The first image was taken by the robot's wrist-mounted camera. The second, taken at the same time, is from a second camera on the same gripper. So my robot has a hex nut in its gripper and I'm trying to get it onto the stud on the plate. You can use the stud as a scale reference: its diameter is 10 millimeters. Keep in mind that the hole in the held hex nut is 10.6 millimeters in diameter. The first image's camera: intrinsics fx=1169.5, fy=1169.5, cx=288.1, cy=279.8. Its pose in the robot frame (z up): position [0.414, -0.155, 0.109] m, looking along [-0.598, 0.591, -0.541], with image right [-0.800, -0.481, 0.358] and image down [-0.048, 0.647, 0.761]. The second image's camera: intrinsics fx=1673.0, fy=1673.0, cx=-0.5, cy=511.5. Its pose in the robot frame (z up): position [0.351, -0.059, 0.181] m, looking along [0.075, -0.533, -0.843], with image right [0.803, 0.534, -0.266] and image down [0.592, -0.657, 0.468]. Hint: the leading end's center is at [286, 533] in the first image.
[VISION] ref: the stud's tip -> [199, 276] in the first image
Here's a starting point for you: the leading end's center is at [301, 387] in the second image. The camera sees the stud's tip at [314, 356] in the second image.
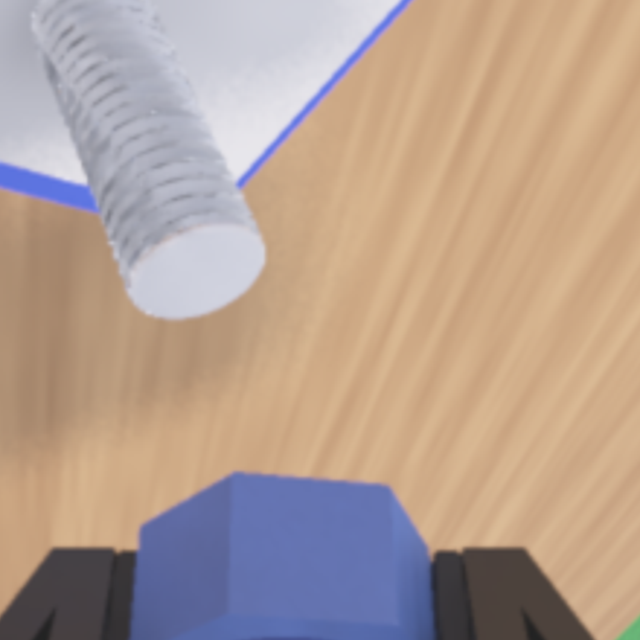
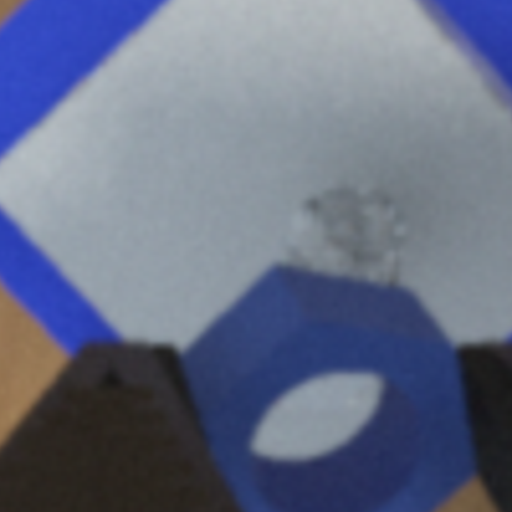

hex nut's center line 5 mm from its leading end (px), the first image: [286, 610]
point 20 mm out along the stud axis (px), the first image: [309, 537]
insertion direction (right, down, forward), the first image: [-0.36, -0.76, 0.54]
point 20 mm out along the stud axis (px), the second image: [281, 476]
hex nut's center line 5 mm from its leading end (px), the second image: [321, 424]
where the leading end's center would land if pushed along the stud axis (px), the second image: [328, 292]
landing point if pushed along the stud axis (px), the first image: [200, 319]
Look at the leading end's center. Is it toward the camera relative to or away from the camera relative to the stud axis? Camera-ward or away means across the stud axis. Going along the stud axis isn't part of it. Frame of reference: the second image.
toward
